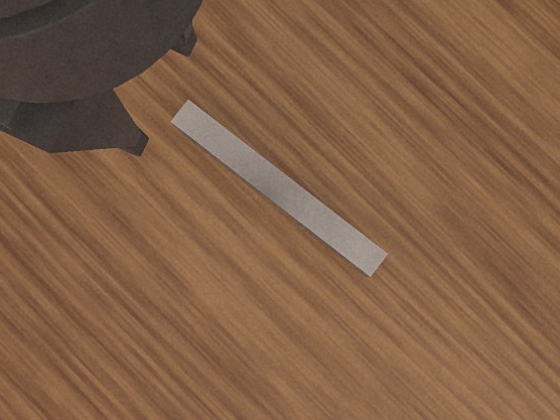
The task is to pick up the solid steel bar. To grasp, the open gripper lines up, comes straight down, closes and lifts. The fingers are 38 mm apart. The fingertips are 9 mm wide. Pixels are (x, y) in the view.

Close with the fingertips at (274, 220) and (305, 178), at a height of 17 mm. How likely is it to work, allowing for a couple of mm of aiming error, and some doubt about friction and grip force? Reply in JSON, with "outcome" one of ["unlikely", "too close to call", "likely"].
{"outcome": "likely"}
